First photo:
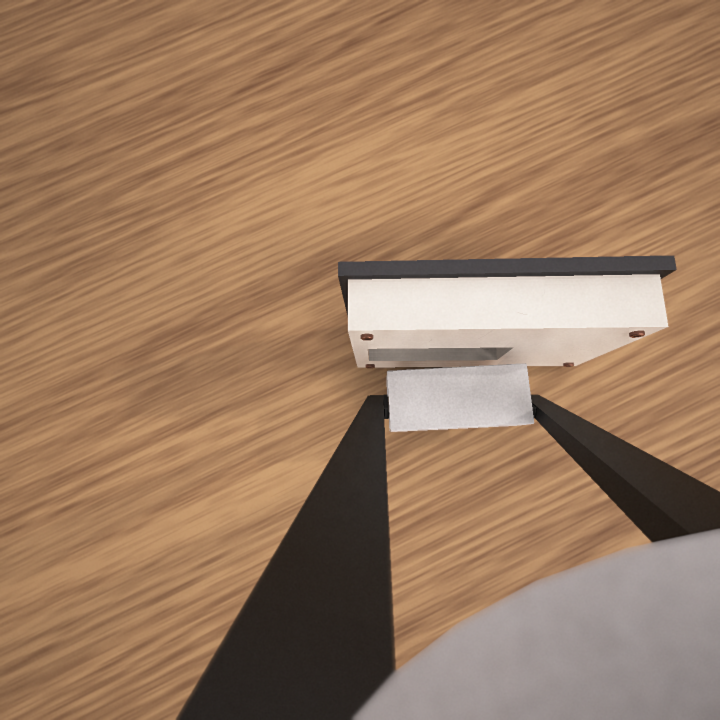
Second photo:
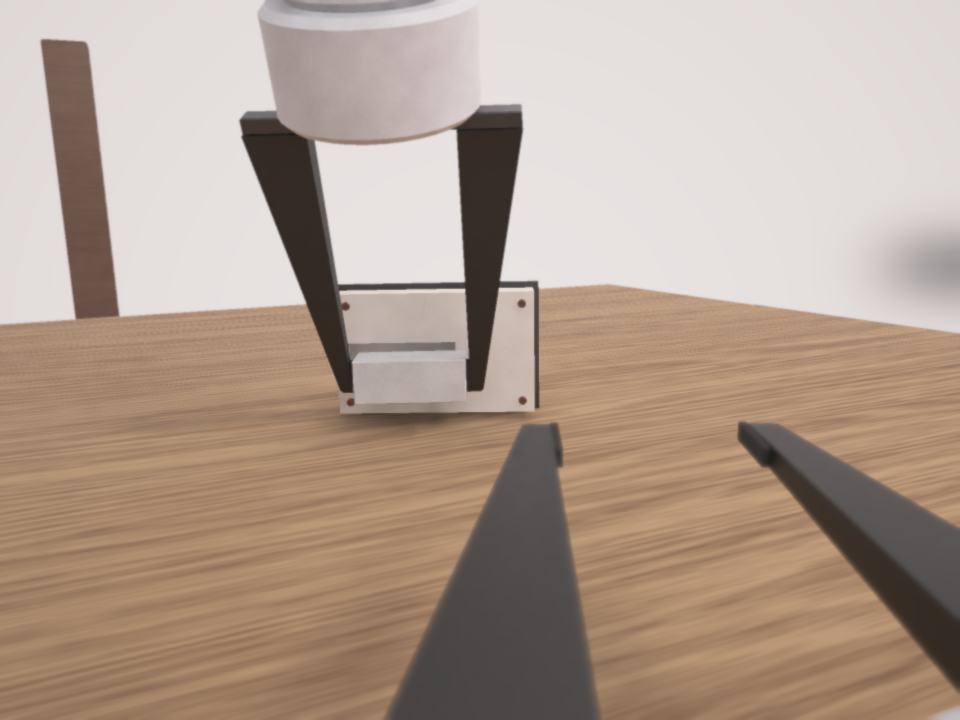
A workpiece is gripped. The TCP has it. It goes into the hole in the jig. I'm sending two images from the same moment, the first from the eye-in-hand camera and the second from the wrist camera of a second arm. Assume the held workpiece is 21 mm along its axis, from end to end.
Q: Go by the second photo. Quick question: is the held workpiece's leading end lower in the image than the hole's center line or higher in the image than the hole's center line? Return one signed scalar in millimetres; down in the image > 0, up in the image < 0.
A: 2
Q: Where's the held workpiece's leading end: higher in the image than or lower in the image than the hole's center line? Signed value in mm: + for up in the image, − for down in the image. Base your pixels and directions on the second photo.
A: -2
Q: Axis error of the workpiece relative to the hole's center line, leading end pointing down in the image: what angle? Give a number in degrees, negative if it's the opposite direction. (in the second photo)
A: -1
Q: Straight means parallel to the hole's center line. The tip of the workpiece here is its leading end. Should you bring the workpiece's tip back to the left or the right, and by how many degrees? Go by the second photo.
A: The right, 3°
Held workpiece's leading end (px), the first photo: [451, 371]
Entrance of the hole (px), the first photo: [436, 354]
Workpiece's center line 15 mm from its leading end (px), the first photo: [455, 411]
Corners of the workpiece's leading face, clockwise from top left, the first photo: [387, 370], [526, 362], [509, 371], [386, 378]
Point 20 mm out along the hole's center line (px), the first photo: [438, 408]
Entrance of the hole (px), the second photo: [402, 364]
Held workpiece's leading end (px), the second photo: [413, 371]
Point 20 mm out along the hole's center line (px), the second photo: [395, 373]
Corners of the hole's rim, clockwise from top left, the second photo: [347, 343], [455, 342], [456, 385], [349, 387]
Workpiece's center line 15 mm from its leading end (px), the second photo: [410, 379]
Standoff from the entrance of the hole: 6 mm
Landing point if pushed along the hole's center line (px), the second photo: [414, 368]
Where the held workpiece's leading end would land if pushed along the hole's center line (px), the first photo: [451, 355]
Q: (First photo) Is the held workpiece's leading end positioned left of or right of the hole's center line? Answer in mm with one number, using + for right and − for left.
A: 5
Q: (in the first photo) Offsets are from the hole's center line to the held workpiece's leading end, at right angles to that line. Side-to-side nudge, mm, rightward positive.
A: -5 mm
